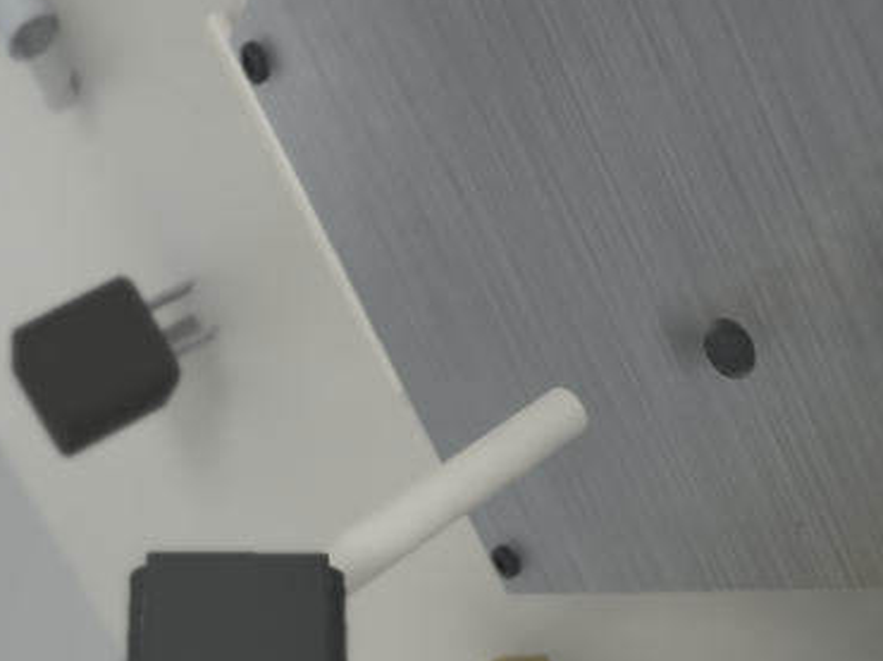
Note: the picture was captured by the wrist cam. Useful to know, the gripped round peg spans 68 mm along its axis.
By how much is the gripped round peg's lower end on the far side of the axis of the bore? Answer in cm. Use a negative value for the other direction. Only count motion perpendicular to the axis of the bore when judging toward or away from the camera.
1.3
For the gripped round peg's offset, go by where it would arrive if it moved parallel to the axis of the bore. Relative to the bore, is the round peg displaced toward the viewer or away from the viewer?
Away from the viewer
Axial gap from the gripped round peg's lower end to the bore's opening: 0.8 cm
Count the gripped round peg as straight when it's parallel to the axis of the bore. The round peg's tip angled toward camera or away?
away
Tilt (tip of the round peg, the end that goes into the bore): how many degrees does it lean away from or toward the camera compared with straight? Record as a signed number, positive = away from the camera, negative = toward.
2°
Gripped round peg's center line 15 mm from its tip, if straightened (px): [442, 485]
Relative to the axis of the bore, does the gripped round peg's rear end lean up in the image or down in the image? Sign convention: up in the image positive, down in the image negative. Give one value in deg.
-4
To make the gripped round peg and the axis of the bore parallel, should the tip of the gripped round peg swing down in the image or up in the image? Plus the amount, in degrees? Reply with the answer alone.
4° down
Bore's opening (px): [729, 349]
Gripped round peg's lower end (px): [566, 411]
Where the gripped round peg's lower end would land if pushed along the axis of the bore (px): [630, 373]
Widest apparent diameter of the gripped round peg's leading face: 53 px
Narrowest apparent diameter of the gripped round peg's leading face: 31 px
